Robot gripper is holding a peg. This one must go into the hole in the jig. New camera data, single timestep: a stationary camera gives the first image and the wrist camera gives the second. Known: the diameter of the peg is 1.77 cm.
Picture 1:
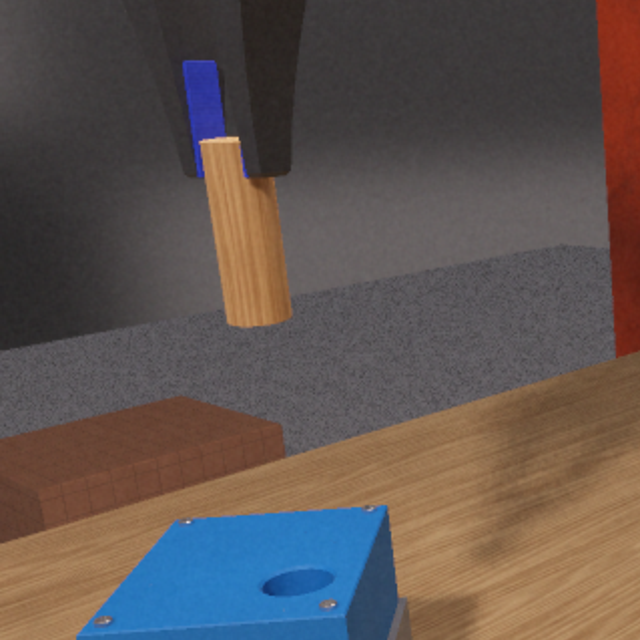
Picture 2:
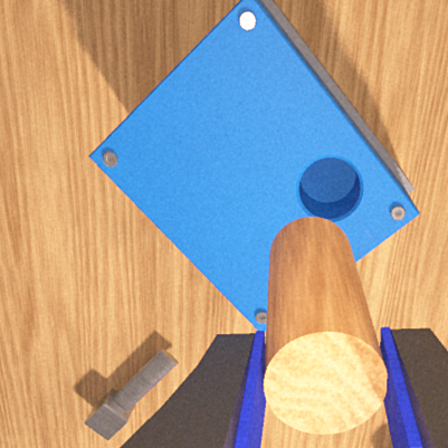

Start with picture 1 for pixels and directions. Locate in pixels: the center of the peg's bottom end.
[260, 318]
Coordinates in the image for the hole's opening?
[297, 580]
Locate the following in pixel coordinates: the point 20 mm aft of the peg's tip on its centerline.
[249, 248]
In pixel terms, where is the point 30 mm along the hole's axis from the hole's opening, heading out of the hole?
[284, 483]
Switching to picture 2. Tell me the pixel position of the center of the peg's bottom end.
[310, 256]
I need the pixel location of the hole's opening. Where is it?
[329, 189]
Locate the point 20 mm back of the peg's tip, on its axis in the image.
[315, 296]
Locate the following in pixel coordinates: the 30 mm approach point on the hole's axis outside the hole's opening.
[332, 215]
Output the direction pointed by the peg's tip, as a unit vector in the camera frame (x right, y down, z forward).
[0.00, -0.49, 0.87]
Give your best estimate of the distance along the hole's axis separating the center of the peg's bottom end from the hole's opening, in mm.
76.7
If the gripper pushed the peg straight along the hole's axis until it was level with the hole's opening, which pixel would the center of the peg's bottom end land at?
[310, 176]
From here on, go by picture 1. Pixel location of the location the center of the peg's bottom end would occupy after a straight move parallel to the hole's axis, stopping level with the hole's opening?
[295, 570]
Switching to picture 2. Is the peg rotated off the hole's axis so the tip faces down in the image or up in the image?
up
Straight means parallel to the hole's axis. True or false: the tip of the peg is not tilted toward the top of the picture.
False
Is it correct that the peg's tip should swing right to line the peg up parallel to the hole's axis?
yes
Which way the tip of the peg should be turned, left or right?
It should be turned to the right.
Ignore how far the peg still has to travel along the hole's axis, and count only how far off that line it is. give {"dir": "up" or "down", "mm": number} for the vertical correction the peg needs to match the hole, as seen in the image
{"dir": "down", "mm": 4.3}
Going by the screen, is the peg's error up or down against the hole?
The error is up on the screen.
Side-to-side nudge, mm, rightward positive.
6.7 mm
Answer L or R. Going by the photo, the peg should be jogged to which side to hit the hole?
R
